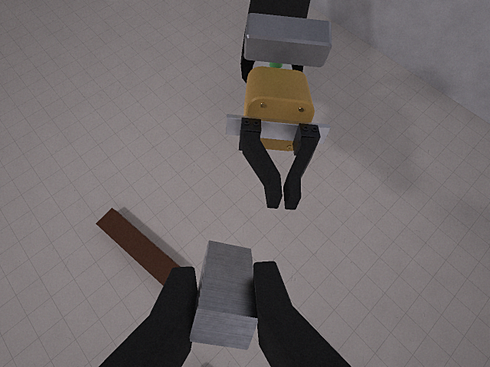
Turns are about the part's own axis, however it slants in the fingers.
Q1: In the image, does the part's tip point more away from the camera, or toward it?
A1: Away

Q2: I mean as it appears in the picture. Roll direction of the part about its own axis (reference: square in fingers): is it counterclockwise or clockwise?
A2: Clockwise

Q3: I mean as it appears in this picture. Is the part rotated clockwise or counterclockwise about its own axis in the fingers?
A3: Clockwise

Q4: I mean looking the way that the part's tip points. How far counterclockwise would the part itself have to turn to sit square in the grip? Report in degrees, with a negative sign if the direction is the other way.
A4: +18
